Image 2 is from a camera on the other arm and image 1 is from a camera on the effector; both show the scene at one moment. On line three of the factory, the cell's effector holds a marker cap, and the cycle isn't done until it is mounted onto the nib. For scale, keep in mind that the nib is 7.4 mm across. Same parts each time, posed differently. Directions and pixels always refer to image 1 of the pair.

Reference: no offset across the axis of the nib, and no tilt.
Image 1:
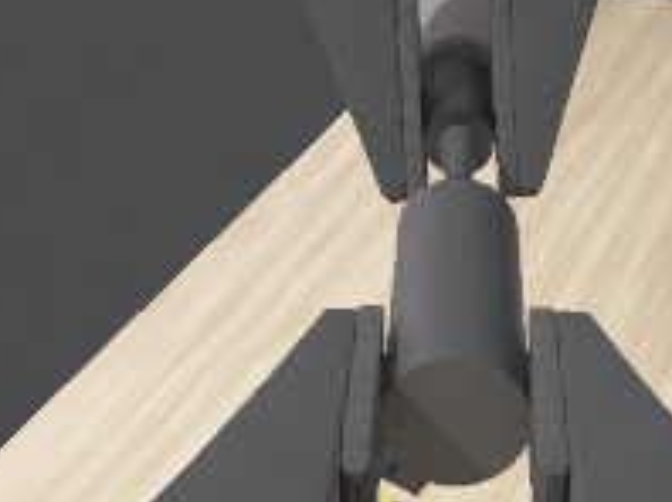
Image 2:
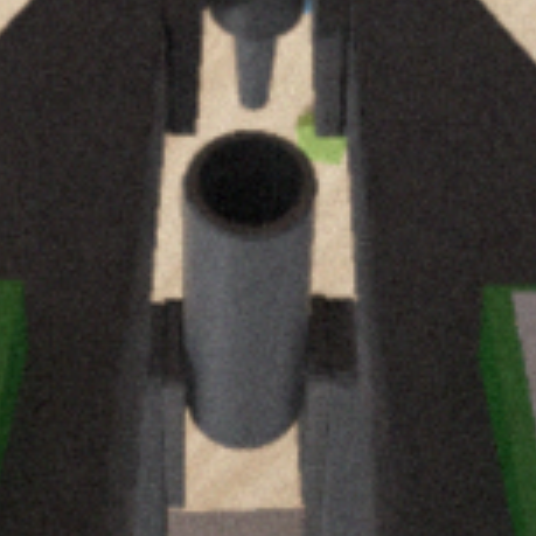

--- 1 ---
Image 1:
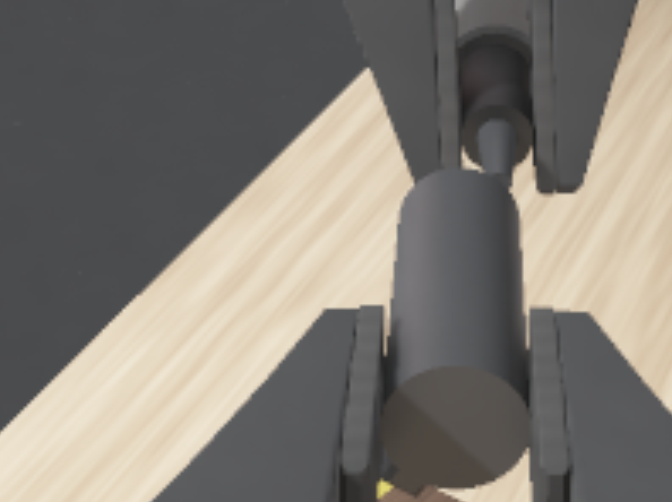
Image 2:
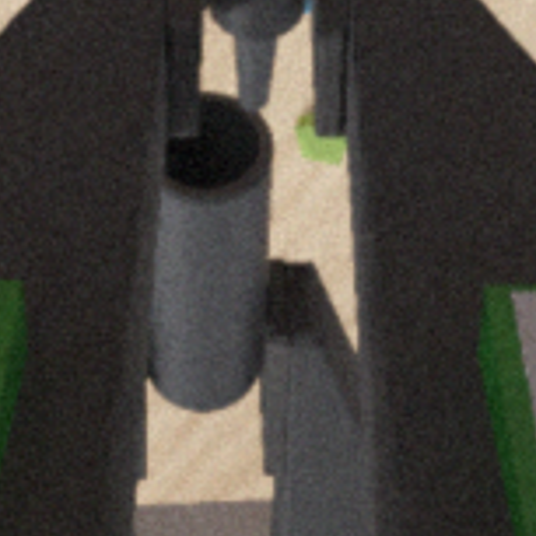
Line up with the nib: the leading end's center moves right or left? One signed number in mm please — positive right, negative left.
3

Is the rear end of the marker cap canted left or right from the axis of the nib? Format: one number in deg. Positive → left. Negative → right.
0.2

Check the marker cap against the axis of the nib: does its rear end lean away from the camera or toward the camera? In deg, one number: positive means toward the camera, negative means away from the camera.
-1.5
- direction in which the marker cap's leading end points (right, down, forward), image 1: [-0.02, -0.48, 0.88]

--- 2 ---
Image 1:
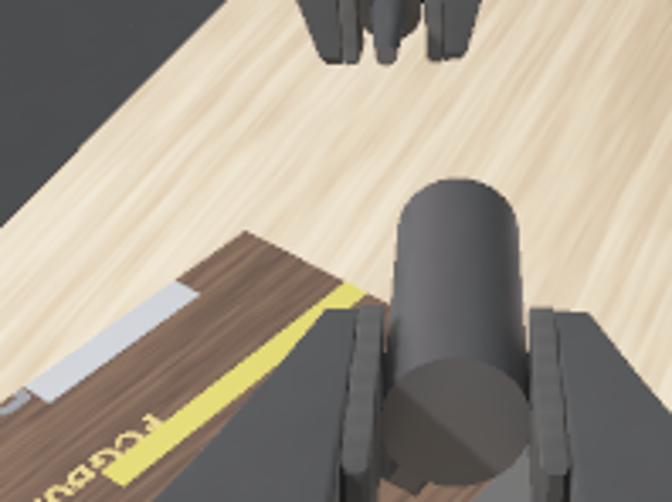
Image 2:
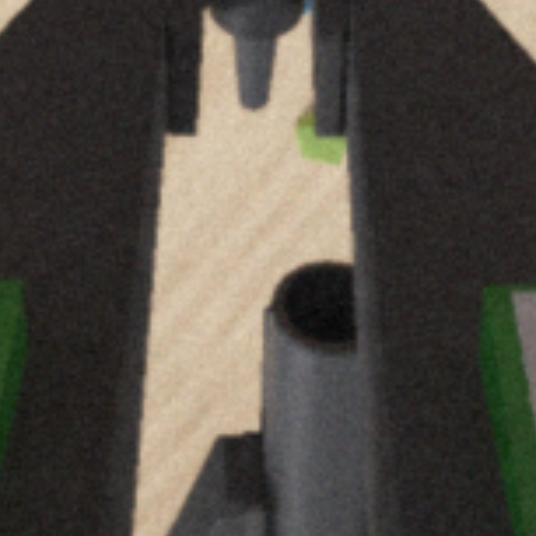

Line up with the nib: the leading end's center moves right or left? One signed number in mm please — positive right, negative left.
-7

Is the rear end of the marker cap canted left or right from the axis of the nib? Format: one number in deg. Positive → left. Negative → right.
0.6

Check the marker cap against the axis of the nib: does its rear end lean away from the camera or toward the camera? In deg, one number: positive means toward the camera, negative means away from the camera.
8.1
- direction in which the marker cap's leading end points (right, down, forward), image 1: [-0.02, -0.43, 0.90]
